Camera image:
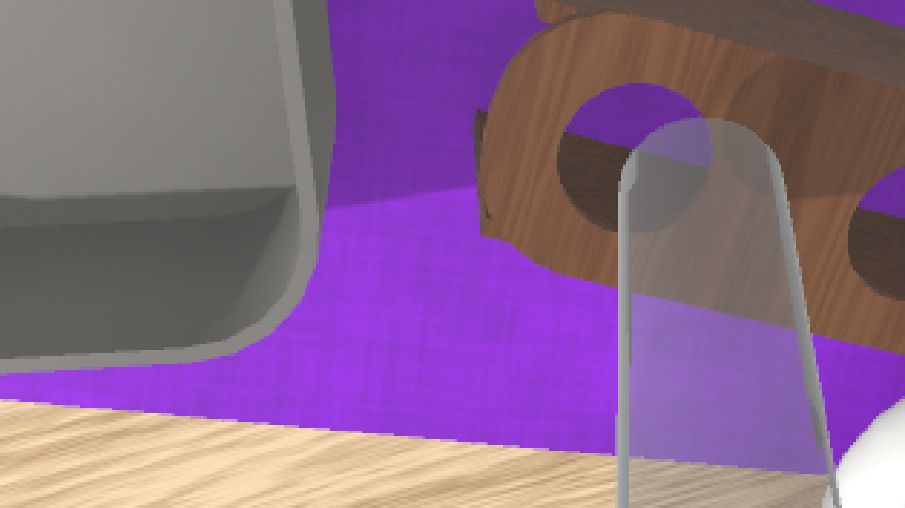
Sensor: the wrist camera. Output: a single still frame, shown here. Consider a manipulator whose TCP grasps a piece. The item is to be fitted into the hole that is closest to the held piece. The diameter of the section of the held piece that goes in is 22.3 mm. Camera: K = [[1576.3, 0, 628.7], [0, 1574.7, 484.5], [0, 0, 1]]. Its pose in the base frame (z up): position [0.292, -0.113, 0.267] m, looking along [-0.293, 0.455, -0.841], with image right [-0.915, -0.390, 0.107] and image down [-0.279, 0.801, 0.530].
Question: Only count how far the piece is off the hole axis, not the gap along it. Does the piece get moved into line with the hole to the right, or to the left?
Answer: left
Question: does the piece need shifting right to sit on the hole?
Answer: no
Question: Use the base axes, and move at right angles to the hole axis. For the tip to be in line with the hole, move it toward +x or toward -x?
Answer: +x
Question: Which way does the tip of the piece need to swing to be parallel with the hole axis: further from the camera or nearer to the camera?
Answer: further
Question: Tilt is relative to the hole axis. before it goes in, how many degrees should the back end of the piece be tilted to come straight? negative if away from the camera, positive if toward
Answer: +3°
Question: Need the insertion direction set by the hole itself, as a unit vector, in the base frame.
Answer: [0.00, 0.00, -1.00]
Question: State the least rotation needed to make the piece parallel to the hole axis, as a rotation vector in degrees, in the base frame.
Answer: [8, -3, 0]
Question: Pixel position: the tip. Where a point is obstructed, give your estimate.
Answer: [701, 191]
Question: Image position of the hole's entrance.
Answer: [636, 160]
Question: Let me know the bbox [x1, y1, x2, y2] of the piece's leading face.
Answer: [626, 121, 775, 256]
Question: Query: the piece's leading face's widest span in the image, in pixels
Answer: 149
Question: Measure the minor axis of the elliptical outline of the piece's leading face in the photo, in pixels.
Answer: 133
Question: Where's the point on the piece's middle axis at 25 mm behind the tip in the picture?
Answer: [709, 286]
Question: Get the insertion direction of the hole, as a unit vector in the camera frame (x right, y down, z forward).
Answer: [-0.11, -0.53, 0.84]
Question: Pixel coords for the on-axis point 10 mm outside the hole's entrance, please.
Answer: [644, 186]
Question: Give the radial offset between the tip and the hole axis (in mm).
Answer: 7.1
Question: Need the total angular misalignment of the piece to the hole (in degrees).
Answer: 8
